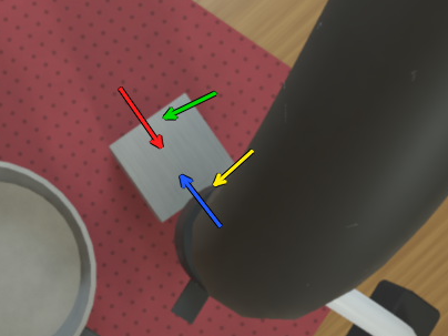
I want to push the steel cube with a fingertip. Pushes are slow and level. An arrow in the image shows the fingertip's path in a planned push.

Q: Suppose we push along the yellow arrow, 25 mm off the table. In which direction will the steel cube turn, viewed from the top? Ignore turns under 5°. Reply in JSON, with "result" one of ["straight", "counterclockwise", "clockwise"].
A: {"result": "clockwise"}
